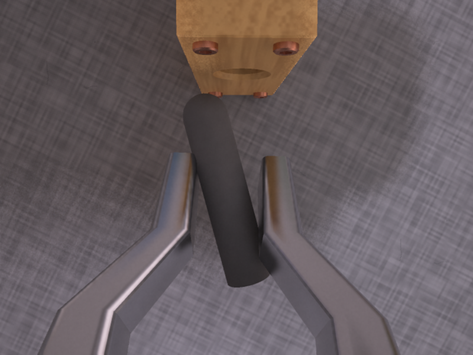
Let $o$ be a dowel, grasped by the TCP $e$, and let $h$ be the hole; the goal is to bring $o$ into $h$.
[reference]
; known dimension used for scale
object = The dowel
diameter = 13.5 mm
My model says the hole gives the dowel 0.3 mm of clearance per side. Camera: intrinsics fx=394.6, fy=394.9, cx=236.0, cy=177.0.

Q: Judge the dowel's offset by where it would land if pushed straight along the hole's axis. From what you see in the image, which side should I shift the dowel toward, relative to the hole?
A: The right
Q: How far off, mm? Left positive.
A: 12.4 mm
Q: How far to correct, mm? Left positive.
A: -12.4 mm
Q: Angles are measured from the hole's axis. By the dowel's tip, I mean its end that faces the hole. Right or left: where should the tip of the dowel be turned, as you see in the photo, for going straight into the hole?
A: right
